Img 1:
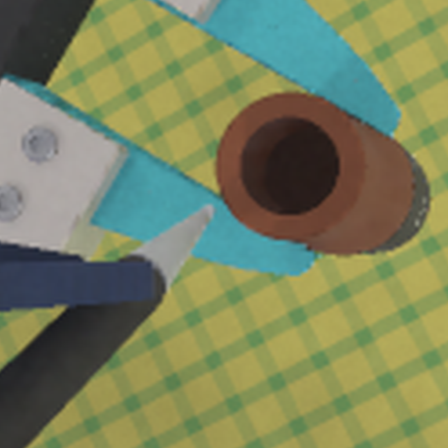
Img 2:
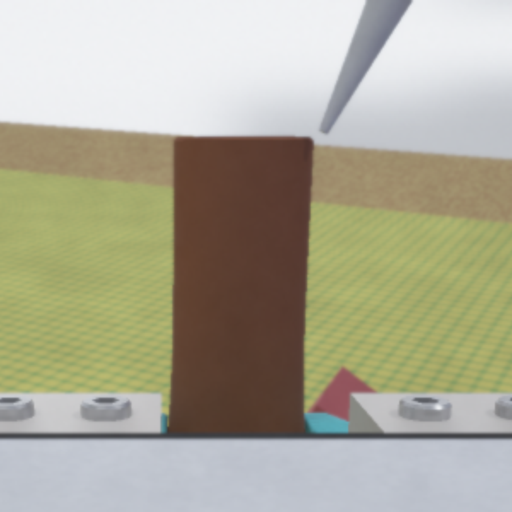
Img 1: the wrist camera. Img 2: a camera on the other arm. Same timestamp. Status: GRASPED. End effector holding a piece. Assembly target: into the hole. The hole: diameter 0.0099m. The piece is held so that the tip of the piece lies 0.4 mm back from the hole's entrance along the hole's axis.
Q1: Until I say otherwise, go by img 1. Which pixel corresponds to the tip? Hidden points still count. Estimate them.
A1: (210, 209)
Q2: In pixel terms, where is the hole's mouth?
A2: (289, 166)
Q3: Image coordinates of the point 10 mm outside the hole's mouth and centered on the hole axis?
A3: (275, 161)
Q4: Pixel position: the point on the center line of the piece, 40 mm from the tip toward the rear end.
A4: (30, 390)
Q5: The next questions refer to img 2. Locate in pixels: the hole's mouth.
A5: (243, 136)
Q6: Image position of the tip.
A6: (323, 132)
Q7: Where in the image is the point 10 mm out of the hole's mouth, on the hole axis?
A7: (245, 34)
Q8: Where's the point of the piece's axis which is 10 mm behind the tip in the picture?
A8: (370, 35)
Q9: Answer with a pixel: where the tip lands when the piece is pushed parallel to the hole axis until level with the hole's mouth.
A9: (322, 136)
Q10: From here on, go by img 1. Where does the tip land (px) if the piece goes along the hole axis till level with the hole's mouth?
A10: (210, 209)
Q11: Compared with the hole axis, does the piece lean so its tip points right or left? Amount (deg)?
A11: right, 12°
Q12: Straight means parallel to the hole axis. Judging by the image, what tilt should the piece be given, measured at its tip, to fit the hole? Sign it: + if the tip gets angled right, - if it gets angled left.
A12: -12°
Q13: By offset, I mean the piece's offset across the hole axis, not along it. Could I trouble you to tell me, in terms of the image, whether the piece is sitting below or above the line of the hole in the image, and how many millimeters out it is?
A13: Below, 4.3 mm
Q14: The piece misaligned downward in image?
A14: Yes
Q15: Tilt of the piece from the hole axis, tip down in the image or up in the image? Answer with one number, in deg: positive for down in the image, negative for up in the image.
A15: -22
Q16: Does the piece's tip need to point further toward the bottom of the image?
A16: Yes
